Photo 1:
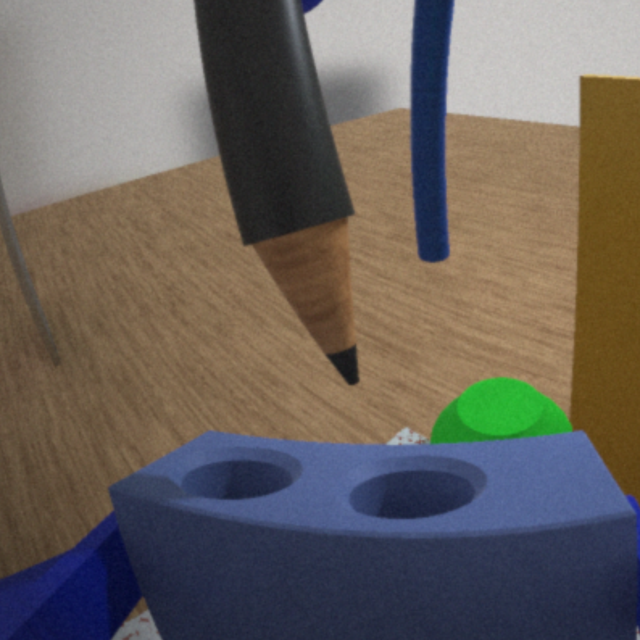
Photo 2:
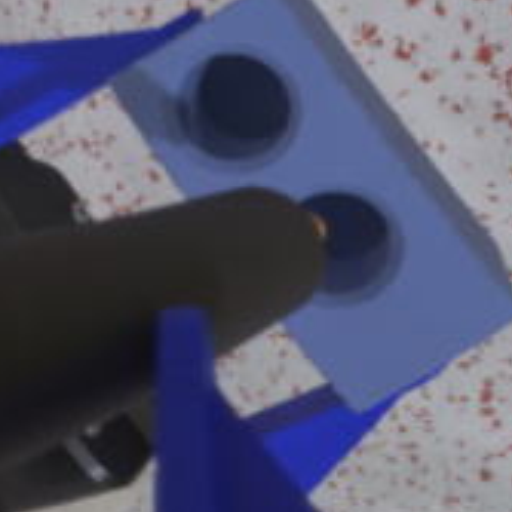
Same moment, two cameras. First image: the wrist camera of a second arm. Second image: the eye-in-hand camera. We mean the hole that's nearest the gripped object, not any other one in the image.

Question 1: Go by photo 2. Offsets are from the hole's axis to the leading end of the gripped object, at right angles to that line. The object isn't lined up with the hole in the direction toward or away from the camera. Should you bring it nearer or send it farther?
Farther
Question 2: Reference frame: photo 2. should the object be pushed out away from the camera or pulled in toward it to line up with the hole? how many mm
pushed out away from the camera, 8.3 mm
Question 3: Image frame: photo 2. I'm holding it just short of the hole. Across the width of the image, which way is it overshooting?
To the left.
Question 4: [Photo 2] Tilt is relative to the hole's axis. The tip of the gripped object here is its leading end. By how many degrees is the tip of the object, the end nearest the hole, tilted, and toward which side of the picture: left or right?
15.6° to the right
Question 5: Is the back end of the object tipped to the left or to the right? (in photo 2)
left
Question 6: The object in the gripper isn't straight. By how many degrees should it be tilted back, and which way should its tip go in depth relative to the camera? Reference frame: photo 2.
3.4°, tip toward the camera
